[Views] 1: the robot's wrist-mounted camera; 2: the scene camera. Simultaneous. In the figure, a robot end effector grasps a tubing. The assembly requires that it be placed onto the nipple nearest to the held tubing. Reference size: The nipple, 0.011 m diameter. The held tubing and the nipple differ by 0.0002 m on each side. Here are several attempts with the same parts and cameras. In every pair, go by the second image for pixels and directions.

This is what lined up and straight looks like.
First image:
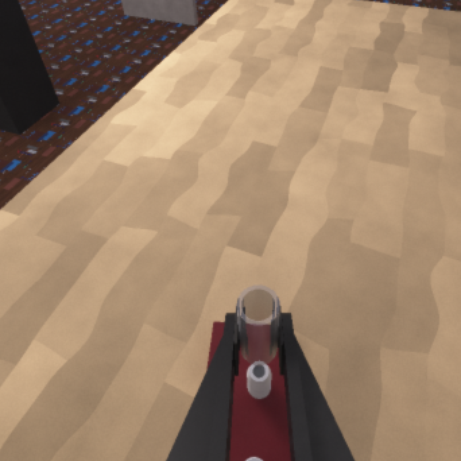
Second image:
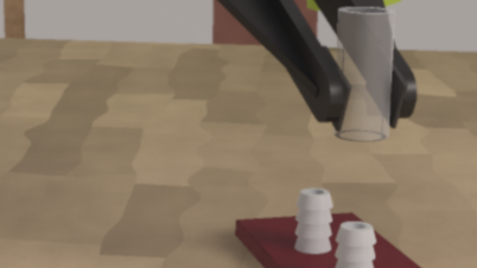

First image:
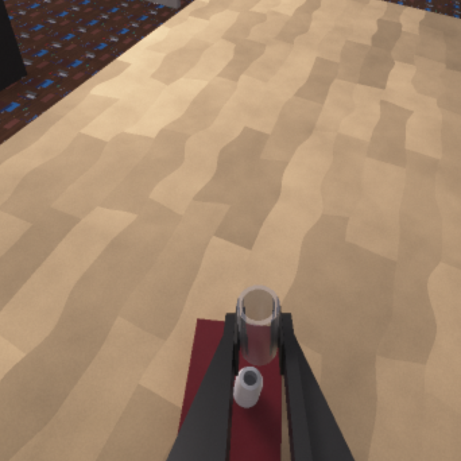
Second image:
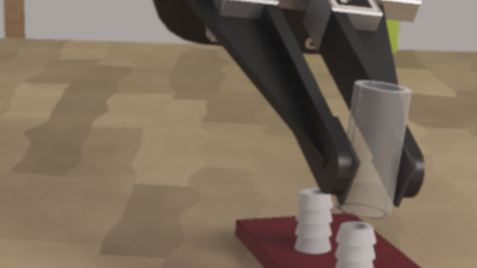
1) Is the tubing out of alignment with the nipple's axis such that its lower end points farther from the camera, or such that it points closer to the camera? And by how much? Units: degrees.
closer, 2 degrees
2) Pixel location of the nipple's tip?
[356, 226]
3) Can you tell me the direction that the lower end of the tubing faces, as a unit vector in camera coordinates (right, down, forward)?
[-0.14, 0.96, 0.25]
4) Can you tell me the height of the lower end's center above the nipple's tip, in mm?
7.2 mm
